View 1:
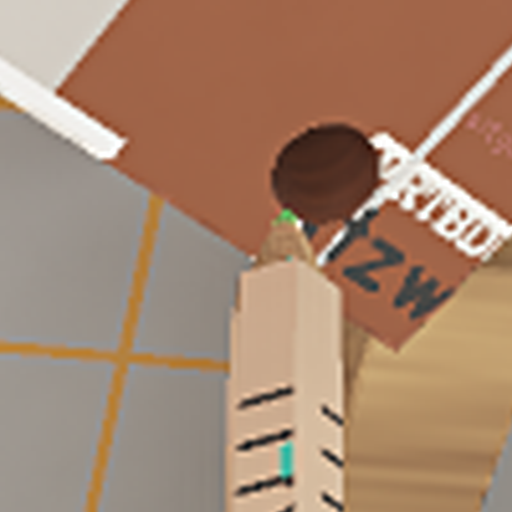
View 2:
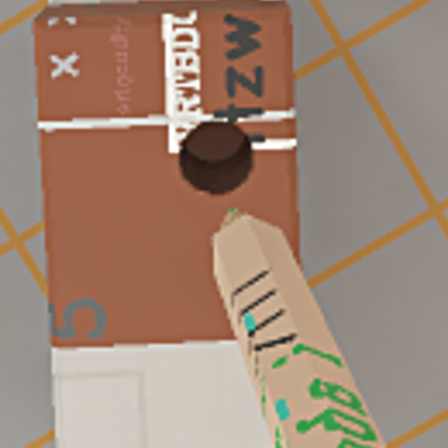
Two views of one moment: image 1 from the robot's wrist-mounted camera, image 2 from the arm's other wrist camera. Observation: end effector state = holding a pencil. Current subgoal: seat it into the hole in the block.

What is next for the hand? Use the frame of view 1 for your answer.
Tilt the pencil's back end 9.8 degrees right and 3.8 degrees away from the camera, pivoting on its leading end. Shift the pencil 4.3 mm right and 3.9 mm away from the camera. Then guide it straight in.
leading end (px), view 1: [286, 213]
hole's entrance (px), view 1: [327, 177]
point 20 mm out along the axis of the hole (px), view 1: [371, 314]
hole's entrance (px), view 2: [216, 157]
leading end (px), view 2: [231, 212]
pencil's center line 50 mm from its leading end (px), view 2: [305, 393]
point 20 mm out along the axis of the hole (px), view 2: [220, 187]
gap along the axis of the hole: 8.5 mm
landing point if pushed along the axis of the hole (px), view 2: [229, 198]
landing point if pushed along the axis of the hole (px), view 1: [270, 157]
